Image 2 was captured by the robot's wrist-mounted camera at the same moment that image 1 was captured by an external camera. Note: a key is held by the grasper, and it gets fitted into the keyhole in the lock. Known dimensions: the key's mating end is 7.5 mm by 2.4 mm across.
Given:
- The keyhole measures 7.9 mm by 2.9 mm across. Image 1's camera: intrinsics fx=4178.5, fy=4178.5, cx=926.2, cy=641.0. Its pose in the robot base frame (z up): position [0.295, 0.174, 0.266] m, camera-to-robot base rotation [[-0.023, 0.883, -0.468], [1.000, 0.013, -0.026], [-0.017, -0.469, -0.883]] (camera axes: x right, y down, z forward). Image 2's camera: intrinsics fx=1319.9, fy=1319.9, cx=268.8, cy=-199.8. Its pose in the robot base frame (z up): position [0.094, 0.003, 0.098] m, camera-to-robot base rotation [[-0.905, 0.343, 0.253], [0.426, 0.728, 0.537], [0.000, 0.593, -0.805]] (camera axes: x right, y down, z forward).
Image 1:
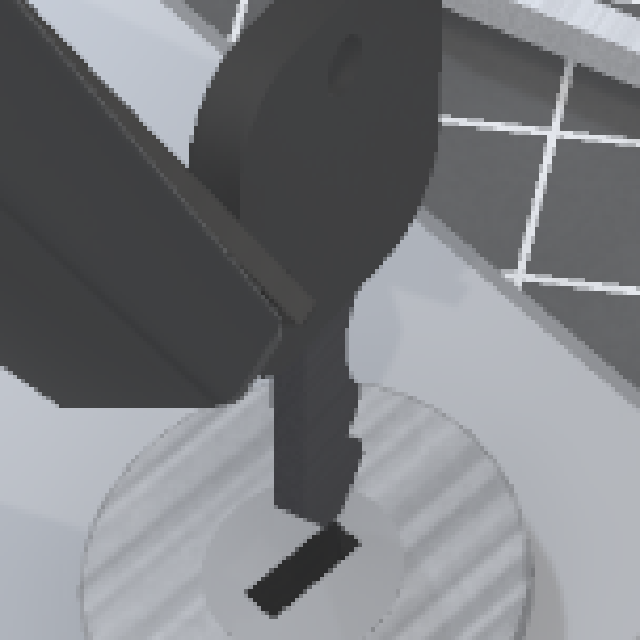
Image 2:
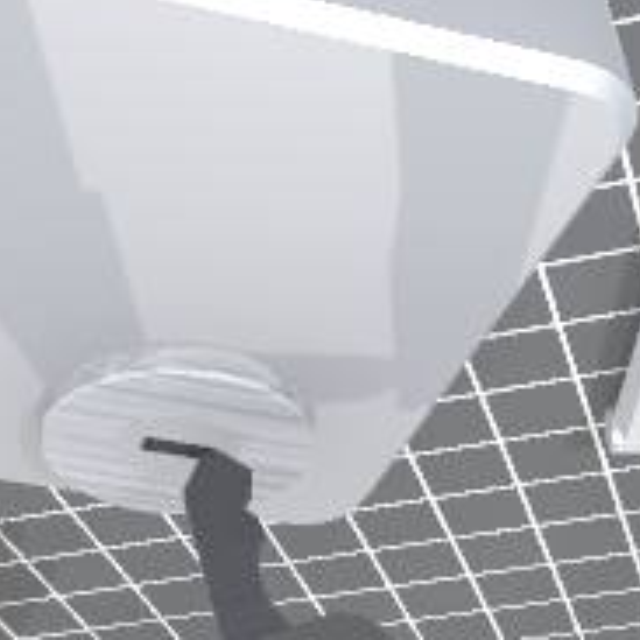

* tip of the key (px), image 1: [319, 511]
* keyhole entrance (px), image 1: [303, 568]
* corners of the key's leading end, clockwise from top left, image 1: [311, 495], [343, 508], [326, 528], [294, 515]
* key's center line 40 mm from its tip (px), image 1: [319, 27]
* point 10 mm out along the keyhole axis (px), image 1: [280, 493]
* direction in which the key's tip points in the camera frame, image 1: [-0.10, 0.70, 0.71]
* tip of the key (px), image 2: [210, 459]
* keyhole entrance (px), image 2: [177, 448]
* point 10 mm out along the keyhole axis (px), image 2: [172, 546]
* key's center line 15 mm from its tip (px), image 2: [252, 604]
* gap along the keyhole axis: 2 mm
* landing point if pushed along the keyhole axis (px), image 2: [210, 445]
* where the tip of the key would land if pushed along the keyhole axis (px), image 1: [322, 523]

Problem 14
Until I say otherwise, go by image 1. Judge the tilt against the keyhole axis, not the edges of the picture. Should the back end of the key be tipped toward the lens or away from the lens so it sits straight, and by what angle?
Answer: Toward the lens, 14°

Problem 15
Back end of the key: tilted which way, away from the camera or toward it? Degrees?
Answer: Away from the camera, 14°

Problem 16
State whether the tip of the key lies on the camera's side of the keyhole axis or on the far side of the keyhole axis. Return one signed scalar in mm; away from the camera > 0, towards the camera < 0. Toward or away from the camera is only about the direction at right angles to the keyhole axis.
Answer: +3

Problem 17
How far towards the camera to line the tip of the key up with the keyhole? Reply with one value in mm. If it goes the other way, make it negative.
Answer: +3

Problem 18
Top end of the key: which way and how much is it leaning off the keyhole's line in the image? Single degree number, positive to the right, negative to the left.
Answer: 12°

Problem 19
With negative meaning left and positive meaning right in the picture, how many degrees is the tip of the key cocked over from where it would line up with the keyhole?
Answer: -12°

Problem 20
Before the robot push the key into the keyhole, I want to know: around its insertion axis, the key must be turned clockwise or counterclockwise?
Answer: Clockwise

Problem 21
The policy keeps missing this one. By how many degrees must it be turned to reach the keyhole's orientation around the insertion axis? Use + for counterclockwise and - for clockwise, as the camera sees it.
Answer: -19°

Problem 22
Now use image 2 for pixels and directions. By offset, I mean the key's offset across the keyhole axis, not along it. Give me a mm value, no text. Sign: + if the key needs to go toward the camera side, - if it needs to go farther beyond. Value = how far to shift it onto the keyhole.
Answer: -1
